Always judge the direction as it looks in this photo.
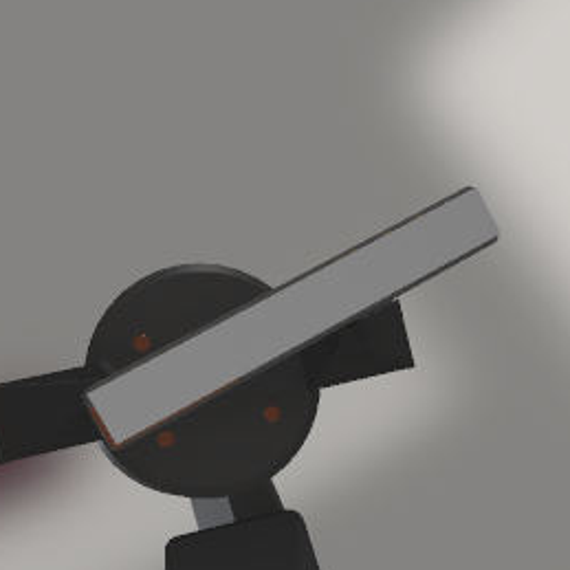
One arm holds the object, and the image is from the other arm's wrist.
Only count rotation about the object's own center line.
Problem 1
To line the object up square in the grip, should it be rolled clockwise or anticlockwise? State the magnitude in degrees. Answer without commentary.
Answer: 16° clockwise
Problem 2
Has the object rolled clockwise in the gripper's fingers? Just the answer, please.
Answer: no
